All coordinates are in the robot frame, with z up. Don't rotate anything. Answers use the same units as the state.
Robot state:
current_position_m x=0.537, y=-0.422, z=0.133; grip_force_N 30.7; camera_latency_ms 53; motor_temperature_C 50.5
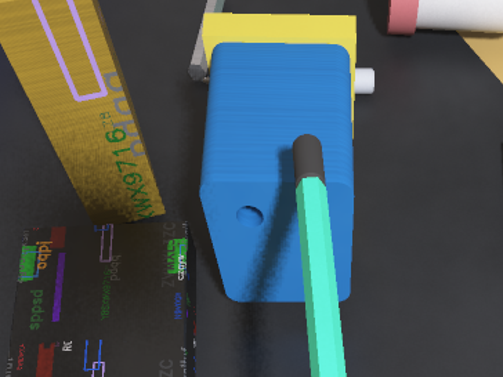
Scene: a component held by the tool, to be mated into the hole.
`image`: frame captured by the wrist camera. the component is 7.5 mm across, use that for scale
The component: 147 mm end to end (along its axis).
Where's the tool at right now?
x=0.537, y=-0.422, z=0.133

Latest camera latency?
53 ms
